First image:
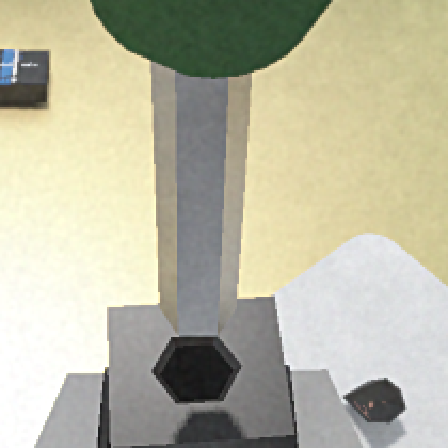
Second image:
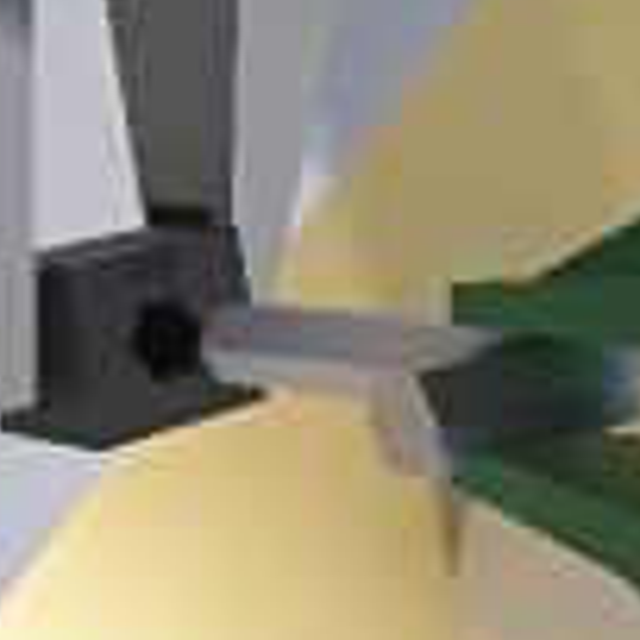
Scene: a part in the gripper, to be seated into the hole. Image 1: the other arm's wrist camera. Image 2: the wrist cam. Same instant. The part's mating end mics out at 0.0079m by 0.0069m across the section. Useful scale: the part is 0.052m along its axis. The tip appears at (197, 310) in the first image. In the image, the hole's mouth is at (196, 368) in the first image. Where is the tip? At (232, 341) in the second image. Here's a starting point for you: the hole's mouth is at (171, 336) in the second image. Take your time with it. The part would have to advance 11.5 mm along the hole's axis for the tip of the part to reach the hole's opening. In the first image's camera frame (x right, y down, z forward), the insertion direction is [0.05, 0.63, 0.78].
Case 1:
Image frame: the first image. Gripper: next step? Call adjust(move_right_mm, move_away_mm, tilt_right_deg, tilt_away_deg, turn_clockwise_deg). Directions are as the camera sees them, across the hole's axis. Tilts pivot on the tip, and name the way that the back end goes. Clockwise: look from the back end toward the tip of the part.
adjust(-0.1, 0.0, -1, -1, -5)
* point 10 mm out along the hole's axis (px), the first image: (196, 318)
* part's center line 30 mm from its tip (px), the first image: (201, 92)
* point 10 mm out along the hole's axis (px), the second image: (224, 340)
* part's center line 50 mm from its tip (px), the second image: (606, 380)
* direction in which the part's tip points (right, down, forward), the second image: [-0.61, 0.00, 0.79]
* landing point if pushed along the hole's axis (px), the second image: (170, 336)
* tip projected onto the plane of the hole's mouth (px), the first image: (197, 368)
